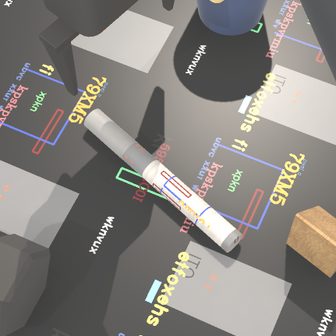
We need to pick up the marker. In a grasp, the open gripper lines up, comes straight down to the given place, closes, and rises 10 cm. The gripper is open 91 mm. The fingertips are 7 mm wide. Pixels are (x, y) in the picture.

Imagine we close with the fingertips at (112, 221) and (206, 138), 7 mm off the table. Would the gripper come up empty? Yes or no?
No
